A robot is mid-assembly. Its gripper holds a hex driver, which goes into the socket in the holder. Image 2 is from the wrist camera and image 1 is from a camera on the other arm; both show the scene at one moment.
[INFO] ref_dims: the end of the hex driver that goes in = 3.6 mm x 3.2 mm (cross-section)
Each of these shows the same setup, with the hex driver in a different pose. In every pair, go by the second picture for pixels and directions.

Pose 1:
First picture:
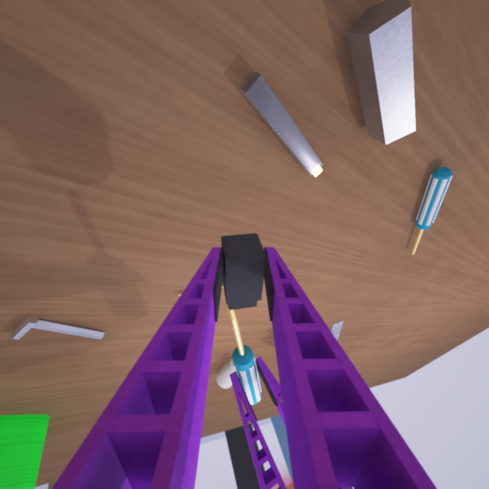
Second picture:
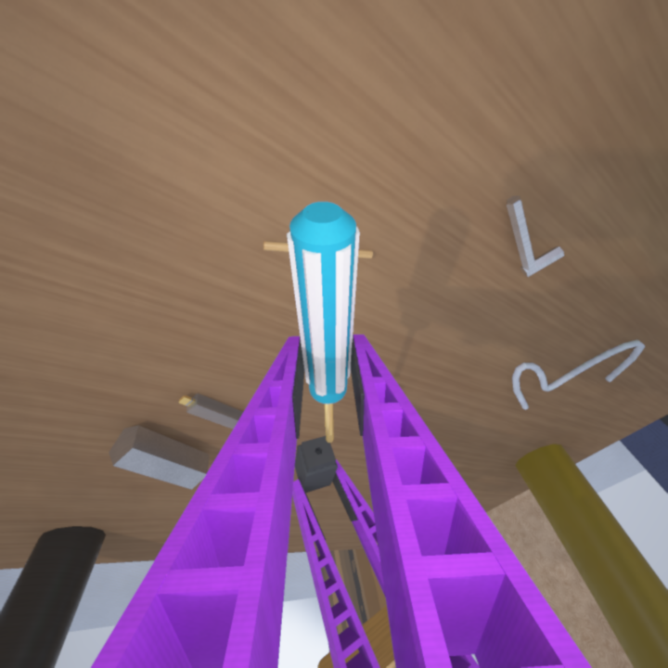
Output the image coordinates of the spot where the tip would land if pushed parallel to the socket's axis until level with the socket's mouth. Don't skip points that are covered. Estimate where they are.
[327, 445]
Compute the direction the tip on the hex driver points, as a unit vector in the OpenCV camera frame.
[-0.01, 0.63, 0.78]

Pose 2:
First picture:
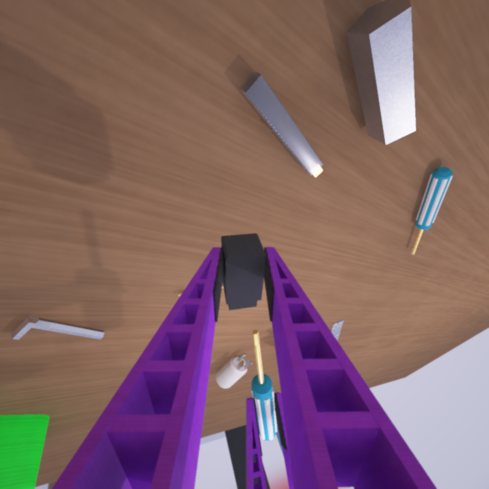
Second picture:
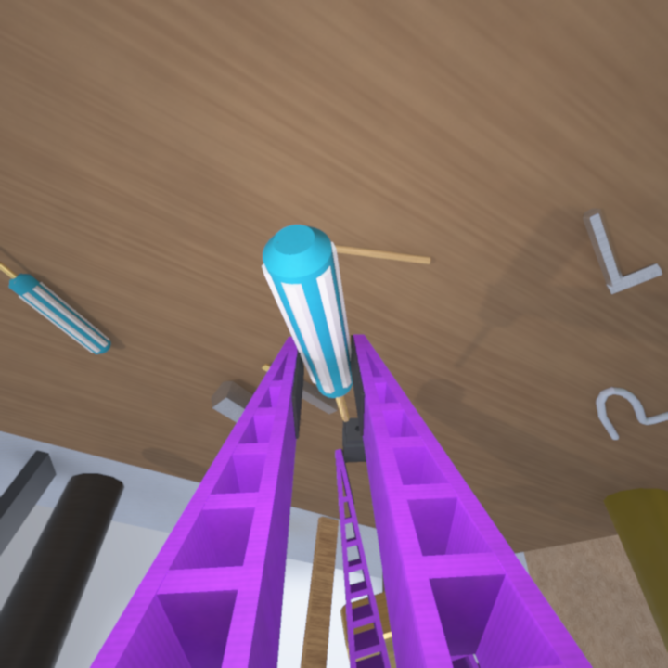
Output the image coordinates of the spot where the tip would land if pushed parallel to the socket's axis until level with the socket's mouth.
[344, 437]
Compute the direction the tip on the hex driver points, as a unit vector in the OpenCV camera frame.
[0.10, 0.50, 0.86]

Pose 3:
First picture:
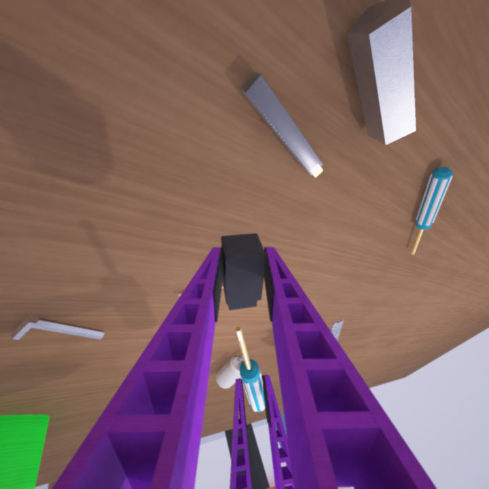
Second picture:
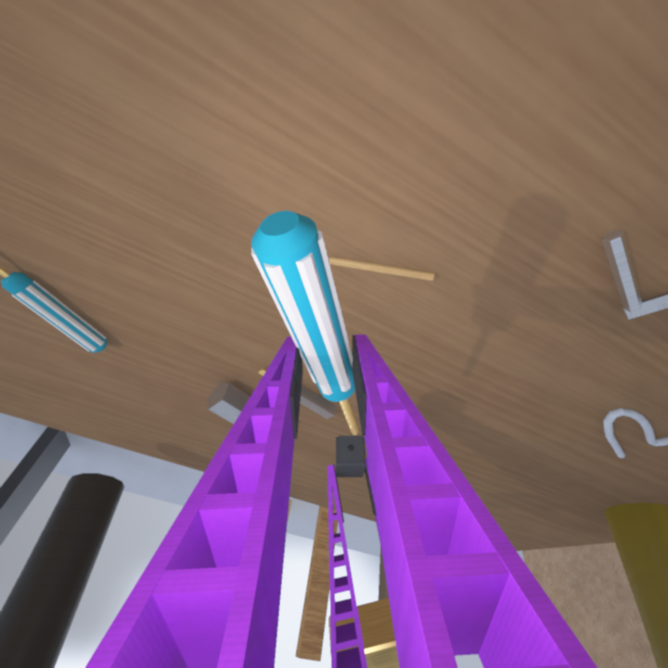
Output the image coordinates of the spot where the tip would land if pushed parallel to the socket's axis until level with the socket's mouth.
[352, 448]
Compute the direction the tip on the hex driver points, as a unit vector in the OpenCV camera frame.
[0.17, 0.58, 0.80]

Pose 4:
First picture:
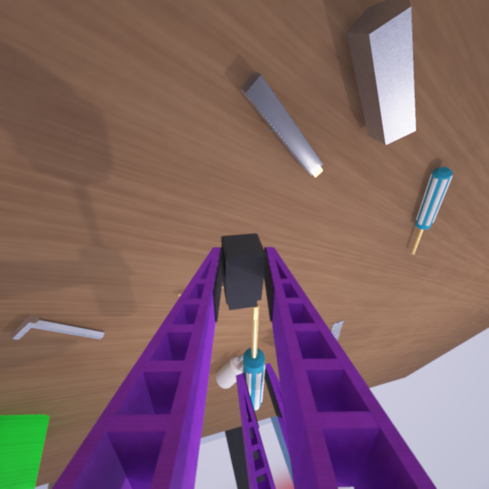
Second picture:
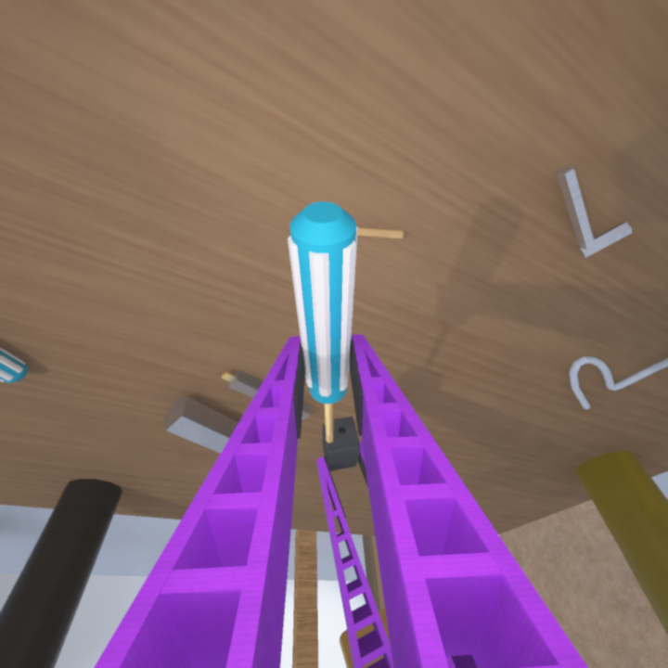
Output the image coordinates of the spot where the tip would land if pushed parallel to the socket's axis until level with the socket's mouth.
[329, 441]
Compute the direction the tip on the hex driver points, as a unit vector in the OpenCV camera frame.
[-0.01, 0.63, 0.78]

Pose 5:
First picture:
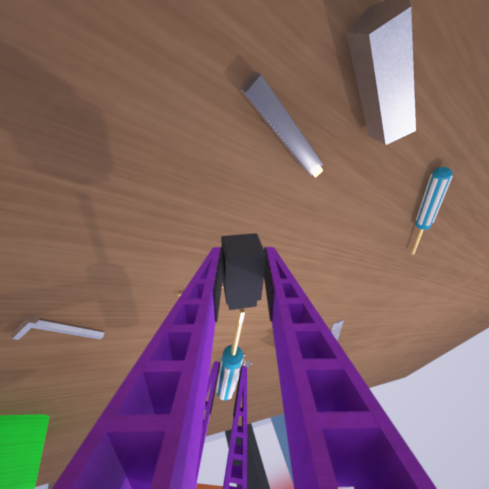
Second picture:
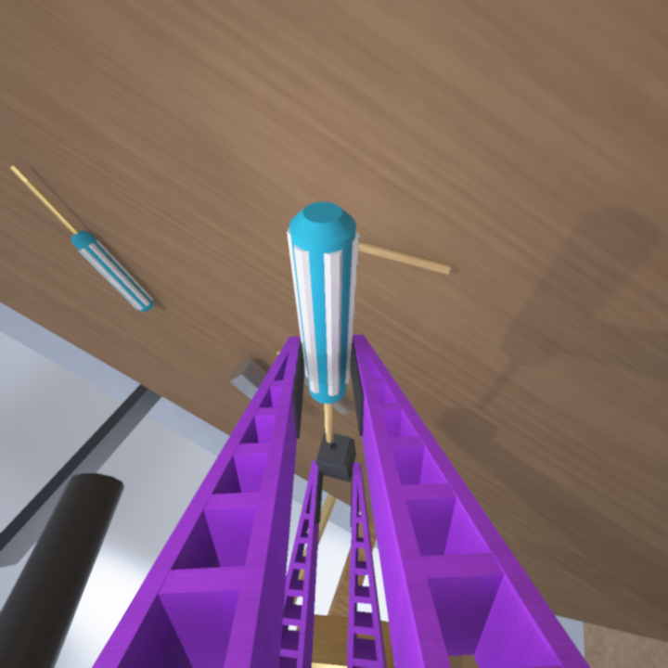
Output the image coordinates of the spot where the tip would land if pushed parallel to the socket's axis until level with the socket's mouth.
[331, 446]
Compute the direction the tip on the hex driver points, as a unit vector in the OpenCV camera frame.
[-0.01, 0.63, 0.78]

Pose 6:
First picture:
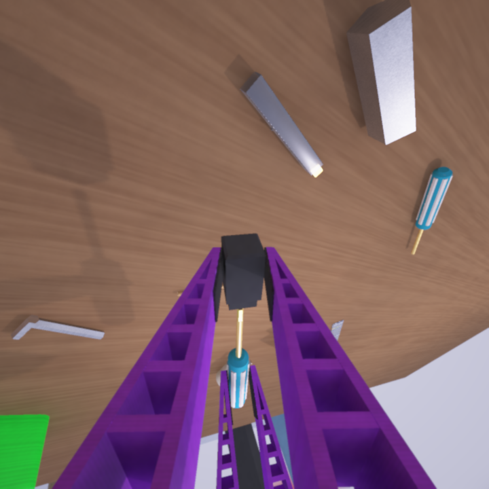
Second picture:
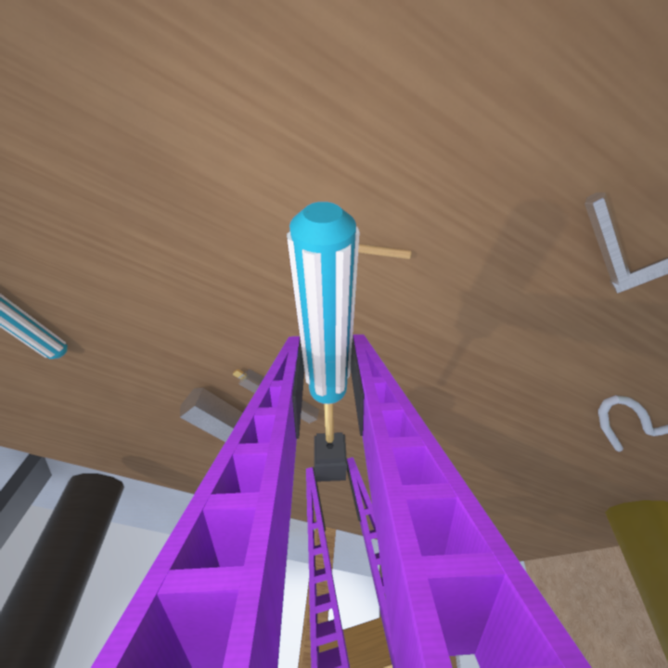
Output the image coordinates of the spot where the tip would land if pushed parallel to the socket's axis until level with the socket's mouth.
[329, 445]
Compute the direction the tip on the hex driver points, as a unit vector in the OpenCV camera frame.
[-0.01, 0.63, 0.78]
